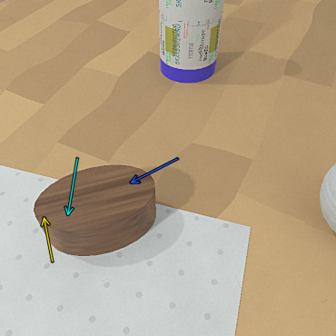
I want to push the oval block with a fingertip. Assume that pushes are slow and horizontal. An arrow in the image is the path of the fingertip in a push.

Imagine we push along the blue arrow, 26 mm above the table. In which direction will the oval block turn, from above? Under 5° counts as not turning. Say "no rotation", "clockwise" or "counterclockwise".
no rotation
